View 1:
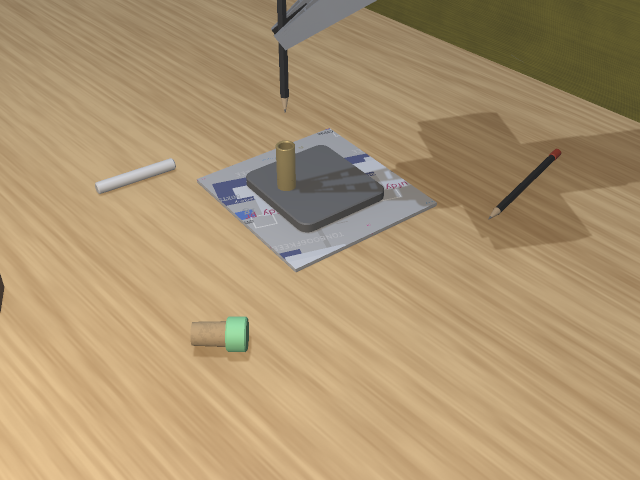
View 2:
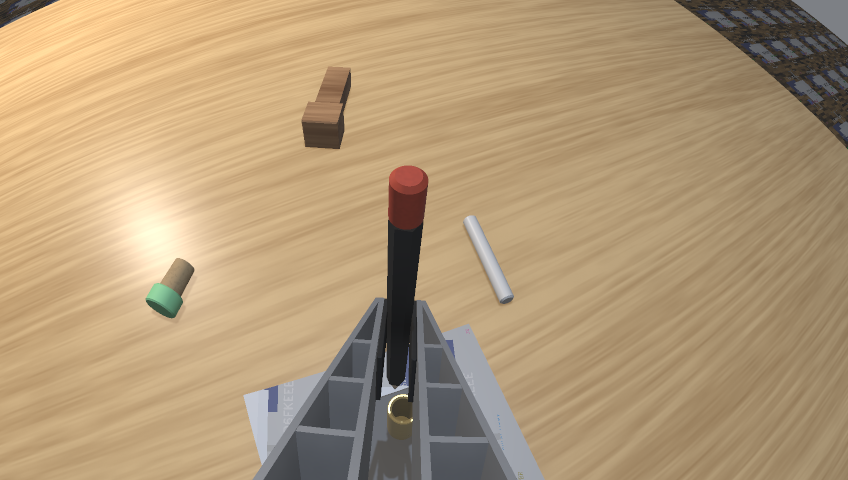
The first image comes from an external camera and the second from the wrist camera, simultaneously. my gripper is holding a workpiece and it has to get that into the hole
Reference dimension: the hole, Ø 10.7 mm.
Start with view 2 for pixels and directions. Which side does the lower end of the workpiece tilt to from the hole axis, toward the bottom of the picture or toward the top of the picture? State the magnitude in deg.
0.1° down
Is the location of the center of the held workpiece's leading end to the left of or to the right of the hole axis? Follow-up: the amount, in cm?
0.44 cm left
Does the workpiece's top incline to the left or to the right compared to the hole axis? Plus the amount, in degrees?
0.0°
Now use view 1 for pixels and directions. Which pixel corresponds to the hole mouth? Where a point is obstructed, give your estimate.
[285, 145]
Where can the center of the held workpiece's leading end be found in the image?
[285, 112]
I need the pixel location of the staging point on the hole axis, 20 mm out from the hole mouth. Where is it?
[284, 122]
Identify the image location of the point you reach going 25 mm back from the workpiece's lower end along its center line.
[284, 82]
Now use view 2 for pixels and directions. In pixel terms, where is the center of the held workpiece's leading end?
[394, 388]
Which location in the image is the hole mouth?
[403, 408]
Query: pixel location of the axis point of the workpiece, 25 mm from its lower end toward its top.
[396, 367]
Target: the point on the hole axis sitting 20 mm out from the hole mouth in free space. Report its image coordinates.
[405, 396]
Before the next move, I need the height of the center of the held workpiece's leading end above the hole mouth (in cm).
3.08
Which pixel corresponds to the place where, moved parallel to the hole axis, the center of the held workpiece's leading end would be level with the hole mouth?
[393, 408]
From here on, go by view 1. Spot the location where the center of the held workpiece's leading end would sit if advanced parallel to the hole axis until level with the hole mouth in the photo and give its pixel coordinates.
[286, 148]
